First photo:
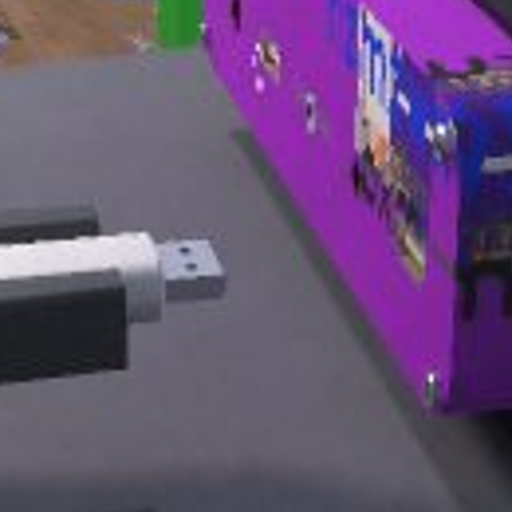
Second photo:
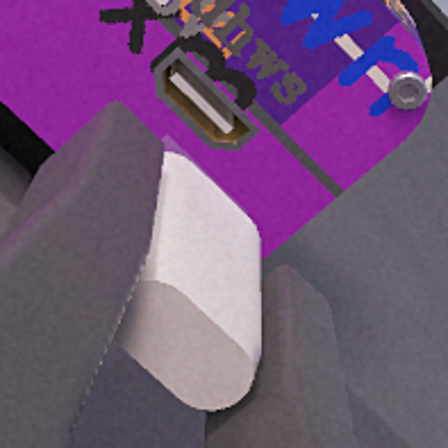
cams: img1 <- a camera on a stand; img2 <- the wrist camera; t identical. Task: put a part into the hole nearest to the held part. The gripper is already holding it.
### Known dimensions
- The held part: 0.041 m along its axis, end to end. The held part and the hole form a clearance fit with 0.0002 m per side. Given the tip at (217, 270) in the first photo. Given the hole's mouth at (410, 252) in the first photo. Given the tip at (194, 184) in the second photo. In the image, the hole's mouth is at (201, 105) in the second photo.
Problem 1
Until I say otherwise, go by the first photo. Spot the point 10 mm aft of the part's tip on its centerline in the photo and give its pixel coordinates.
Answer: (149, 277)

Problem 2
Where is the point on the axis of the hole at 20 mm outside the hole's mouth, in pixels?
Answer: (275, 265)

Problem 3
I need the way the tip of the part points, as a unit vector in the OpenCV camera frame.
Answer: [0.99, -0.10, 0.07]

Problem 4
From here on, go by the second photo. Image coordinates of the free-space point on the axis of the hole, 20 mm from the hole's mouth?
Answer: (197, 158)

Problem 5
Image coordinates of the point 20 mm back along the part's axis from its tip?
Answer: (188, 255)

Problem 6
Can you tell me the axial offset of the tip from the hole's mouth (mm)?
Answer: 28.6

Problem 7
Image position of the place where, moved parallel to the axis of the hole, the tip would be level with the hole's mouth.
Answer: (201, 105)

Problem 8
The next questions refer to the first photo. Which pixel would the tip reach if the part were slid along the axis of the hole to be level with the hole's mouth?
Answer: (410, 252)
